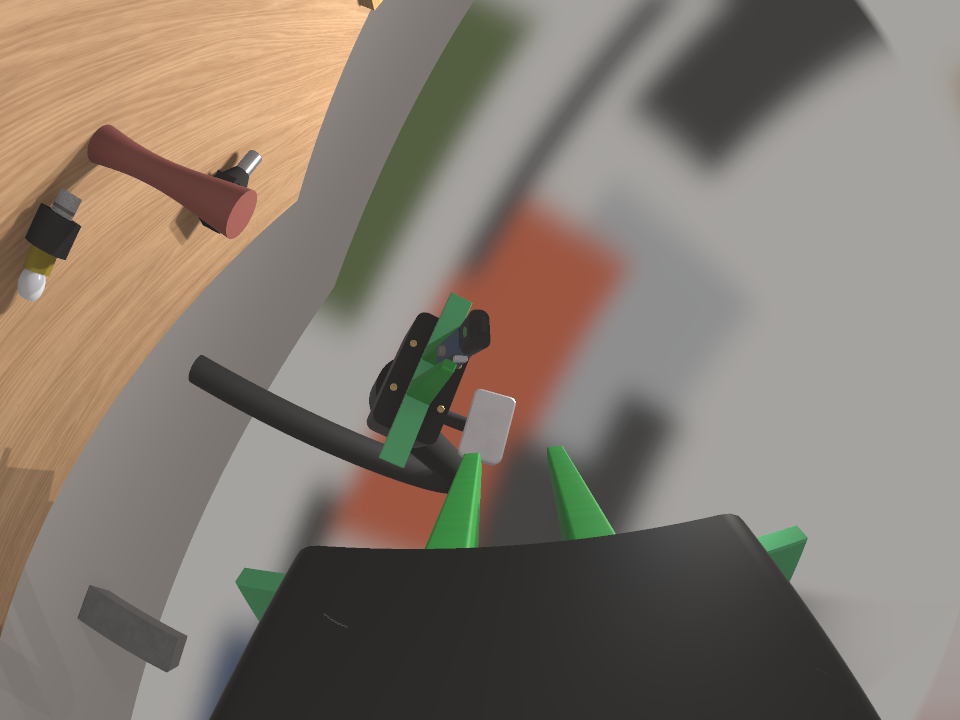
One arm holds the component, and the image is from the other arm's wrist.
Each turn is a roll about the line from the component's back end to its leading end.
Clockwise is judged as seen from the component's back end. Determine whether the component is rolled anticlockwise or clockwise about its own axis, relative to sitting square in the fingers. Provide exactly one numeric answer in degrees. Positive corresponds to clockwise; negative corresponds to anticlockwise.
24
